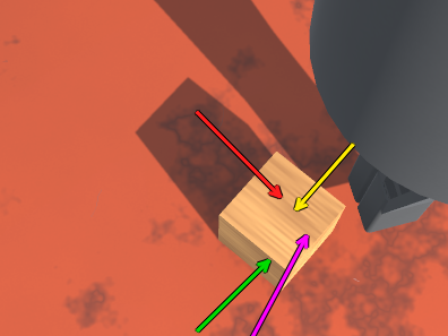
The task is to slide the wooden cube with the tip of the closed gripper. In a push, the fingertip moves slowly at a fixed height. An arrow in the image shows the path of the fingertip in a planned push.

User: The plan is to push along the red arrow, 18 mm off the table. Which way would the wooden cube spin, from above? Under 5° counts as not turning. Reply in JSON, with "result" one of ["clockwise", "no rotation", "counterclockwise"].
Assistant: {"result": "clockwise"}
